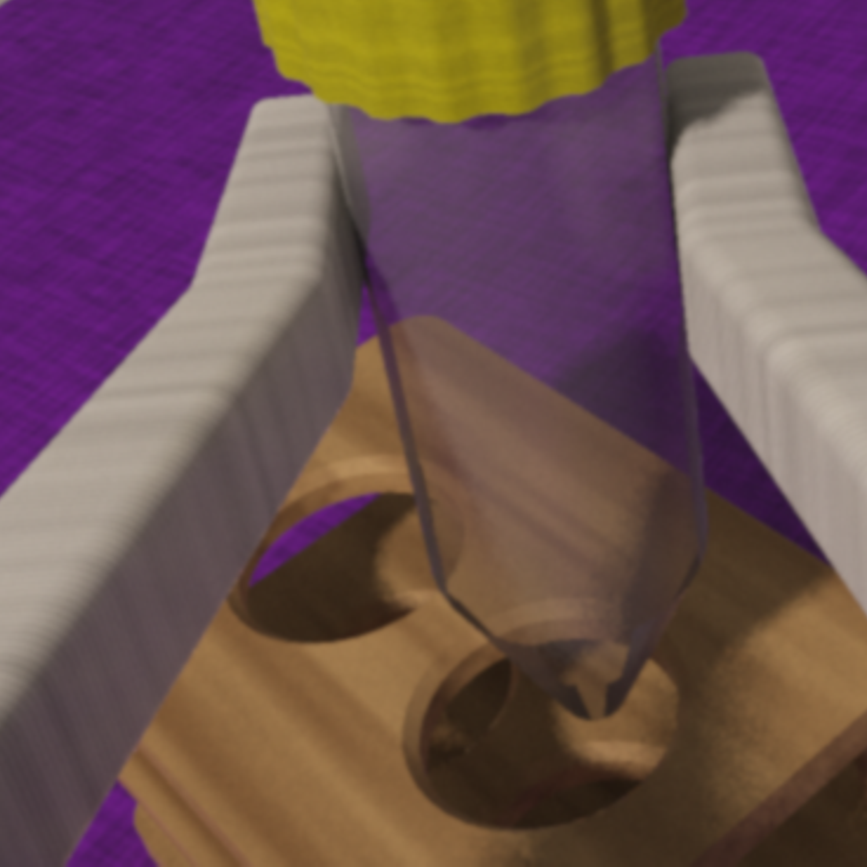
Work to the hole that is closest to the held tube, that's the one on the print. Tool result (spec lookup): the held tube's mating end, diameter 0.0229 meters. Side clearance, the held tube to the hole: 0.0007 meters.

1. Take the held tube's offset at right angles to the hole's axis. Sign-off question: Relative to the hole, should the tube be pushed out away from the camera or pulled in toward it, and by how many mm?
Out away from the camera, 5 mm

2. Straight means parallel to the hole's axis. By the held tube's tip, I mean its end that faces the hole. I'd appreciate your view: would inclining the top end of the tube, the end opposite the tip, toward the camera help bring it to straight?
No

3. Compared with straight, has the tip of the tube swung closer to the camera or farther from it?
farther

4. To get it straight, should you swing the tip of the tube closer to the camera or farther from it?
closer

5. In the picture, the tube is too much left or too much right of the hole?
Too much right

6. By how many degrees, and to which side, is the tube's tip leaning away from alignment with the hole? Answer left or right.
5 degrees, left
